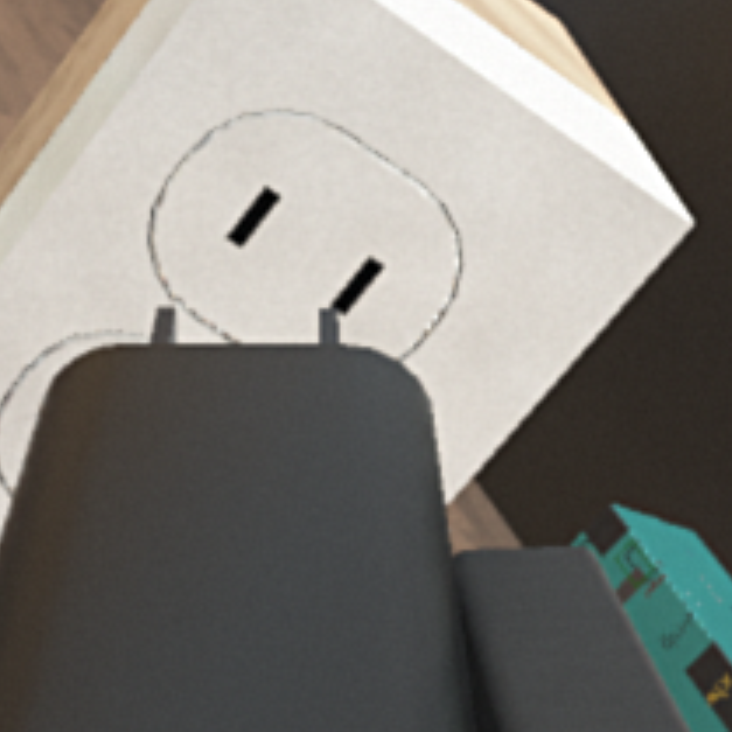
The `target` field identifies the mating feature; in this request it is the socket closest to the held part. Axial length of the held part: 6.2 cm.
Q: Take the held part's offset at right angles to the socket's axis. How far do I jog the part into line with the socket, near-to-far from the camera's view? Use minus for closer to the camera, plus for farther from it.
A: +7 mm
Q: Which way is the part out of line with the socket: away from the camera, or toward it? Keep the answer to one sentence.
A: It is out of line toward the camera.
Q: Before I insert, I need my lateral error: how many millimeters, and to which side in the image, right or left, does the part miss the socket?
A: 5 mm, left
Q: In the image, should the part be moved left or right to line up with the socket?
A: Right
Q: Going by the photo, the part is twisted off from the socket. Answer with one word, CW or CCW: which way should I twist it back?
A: CW
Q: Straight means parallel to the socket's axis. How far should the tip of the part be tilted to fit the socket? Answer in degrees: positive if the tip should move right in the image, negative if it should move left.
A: -2.6°
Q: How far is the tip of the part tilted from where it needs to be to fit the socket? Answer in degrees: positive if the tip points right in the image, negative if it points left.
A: +2.6°
